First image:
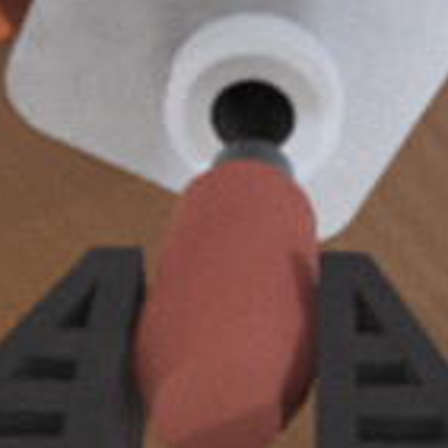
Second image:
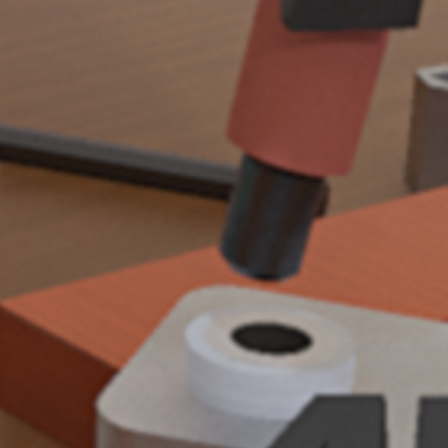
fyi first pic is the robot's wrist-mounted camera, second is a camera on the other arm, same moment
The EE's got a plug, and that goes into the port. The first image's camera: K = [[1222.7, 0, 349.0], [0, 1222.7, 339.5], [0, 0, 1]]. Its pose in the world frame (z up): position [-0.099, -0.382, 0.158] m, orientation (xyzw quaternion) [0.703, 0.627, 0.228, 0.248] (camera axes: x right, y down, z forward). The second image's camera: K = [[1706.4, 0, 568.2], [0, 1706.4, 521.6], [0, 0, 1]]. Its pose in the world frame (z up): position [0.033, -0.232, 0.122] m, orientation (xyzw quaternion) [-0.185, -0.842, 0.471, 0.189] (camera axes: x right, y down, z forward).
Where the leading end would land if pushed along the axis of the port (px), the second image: (252, 340)
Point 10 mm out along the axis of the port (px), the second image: (277, 255)
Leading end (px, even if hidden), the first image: (252, 177)
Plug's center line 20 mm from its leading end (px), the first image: (240, 256)

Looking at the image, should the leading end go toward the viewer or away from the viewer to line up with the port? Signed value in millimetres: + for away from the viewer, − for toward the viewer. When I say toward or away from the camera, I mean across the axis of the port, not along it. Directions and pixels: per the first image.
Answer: -2.3

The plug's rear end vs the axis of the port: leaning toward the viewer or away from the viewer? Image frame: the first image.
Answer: Toward
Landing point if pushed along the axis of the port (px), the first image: (256, 136)
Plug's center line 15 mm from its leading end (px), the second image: (291, 141)
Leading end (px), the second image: (256, 271)

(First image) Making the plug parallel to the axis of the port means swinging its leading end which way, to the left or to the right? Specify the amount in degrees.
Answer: Left, 1°
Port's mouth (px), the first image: (253, 117)
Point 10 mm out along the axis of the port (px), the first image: (248, 166)
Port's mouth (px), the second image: (271, 338)
